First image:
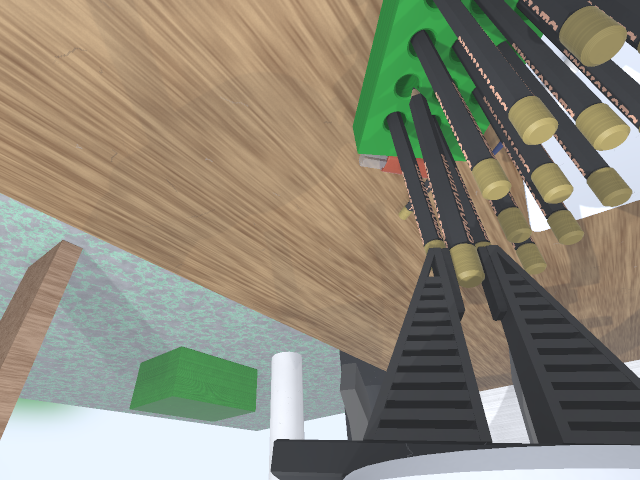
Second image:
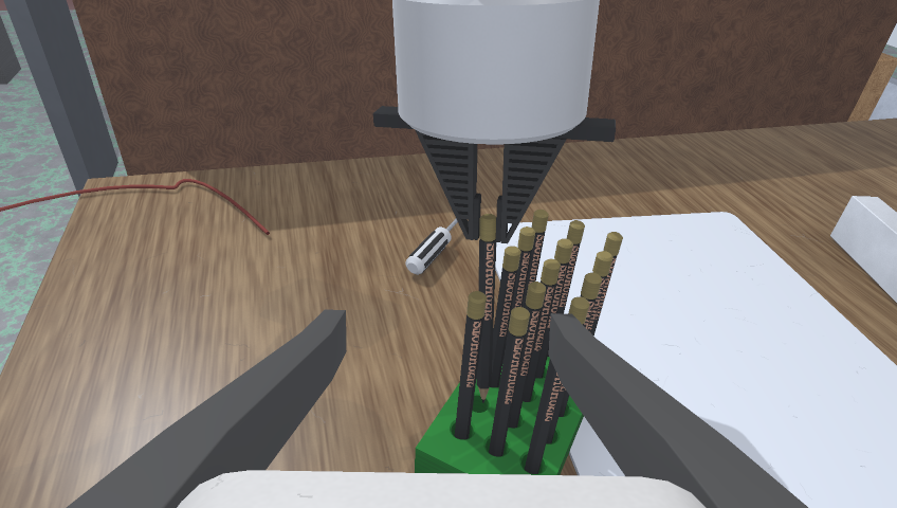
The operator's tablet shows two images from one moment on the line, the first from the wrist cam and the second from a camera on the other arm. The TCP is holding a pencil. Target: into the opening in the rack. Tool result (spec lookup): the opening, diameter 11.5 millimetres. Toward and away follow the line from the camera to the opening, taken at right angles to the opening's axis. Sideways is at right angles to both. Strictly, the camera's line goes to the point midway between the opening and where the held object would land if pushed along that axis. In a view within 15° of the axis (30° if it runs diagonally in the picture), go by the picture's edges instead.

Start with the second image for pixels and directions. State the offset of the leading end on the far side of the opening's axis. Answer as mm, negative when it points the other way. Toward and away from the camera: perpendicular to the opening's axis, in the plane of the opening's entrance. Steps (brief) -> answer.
The second image: leading end at [483, 402], opening at [478, 402]
The first image: leading end at [413, 88], opening at [407, 87]
Let g be the gap along the axis, d the offset away from the second image's camera, and s the offset to the right in the second image
s ≈ 2.5 mm
In the second image it looks 0.5 mm out along the axis: 0.64 g + 0.77 d = 0.5
In the first image it looks 1.5 mm out along the axis: 0.55 g - 0.79 d + 0.27 s = 1.5
Solving: g = 1.1 mm, d = -0.3 mm
=> -0.3
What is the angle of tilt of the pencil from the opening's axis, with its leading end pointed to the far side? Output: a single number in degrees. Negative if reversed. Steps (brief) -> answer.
Leading end at [483, 402]
50 mm back along its center line: [485, 327]
If it were straight, that would be at [493, 334]
The difference has a component of 6.5 px to the far side
At about 1.43 px/mm, that's 6.5 / 1.43 = 4.5 mm
Its rear end leans asin(4.5 / 50) = 5° that way, so its leading end points to the near side
=> -5
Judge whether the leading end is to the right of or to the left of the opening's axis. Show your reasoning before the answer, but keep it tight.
Leading end at [483, 402], opening at [478, 402]
Gap along the axis ≈ 1.2 mm
Pushed straight in, it lands at [483, 403]
Its miss has a component of 4.6 px right
Scale that way ≈ 1.89 px/mm
Offset = 4.6 / 1.89 = 2.4 mm
=> Right
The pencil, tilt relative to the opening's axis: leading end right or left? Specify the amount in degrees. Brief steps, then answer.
Leading end at [483, 402]
50 mm back along its center line: [485, 327]
If it were straight, that would be at [493, 334]
The difference has a component of 8.4 px left
At about 2.08 px/mm, that's 8.4 / 2.08 = 4.0 mm
Its rear end leans asin(4.0 / 50) = 5° that way, so its leading end points right
=> 5° right
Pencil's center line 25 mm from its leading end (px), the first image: [421, 115]
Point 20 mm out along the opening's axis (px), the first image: [417, 111]
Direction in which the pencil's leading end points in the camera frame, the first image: [0.04, -0.75, 0.66]
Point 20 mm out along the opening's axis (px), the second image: [482, 377]
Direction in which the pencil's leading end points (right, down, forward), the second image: [0.01, 0.86, 0.51]
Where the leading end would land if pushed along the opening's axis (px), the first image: [413, 86]
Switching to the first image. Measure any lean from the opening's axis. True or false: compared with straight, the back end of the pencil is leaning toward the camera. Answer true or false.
true
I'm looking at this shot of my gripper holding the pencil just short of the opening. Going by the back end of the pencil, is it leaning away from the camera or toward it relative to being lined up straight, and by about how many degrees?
Toward the camera, 6°
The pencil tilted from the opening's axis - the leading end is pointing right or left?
Right
